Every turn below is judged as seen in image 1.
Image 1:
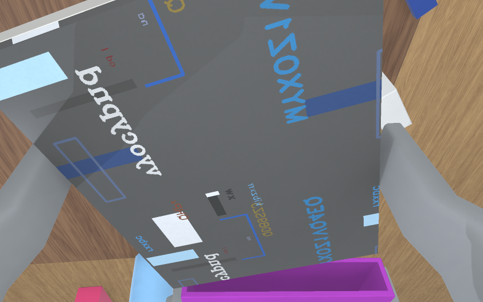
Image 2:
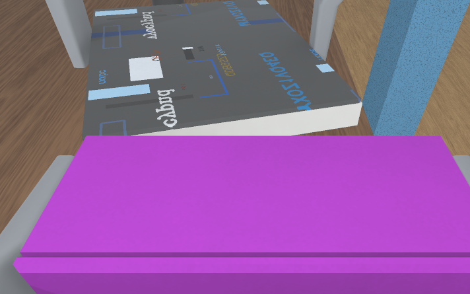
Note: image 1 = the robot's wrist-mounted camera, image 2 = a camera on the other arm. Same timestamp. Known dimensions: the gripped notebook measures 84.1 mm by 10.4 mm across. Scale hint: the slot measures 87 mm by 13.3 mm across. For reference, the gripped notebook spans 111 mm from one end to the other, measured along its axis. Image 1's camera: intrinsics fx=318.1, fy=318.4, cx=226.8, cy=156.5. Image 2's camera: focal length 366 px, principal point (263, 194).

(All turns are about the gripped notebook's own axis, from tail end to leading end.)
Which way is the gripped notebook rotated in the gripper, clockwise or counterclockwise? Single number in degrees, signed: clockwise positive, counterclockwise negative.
0
